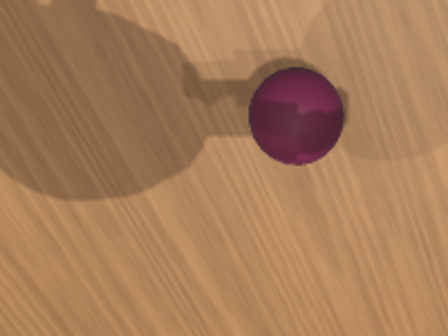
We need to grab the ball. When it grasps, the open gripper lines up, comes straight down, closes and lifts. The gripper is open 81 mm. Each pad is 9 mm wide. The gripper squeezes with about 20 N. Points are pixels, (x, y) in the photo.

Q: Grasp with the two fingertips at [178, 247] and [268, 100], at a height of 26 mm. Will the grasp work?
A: No
